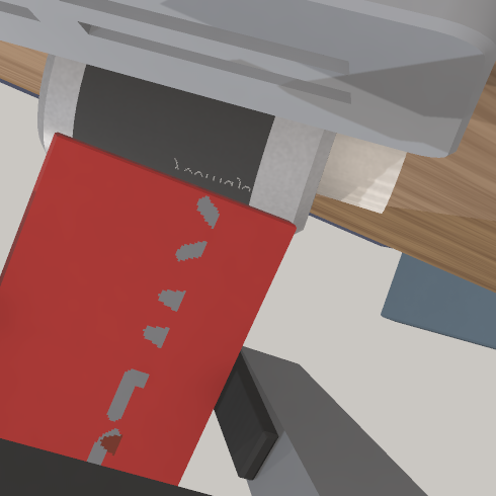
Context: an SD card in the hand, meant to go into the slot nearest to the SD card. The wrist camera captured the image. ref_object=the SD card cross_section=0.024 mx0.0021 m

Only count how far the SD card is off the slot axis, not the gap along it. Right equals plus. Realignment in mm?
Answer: -1 mm
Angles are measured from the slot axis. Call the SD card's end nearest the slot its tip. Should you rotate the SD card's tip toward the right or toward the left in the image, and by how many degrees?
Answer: Toward the left, 4.2°
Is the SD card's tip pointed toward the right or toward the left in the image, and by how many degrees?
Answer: Toward the right, 4.2°
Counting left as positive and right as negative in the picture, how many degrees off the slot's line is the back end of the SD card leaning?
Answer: 4.2°
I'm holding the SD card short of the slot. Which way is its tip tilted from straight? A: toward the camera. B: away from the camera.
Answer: A
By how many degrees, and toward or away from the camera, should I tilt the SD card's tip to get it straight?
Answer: 12.1 degrees, away from the camera.
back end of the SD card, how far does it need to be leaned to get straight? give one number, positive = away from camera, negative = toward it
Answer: -12.1°
